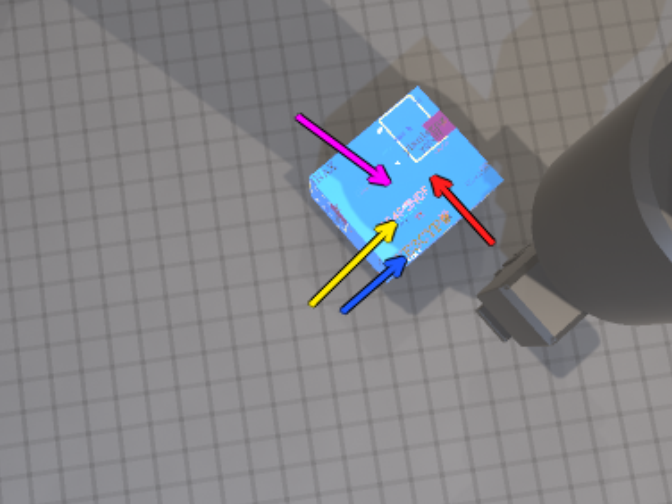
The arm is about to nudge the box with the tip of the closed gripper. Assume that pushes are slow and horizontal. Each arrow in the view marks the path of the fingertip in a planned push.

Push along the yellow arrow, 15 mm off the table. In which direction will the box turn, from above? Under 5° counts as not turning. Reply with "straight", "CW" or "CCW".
CCW
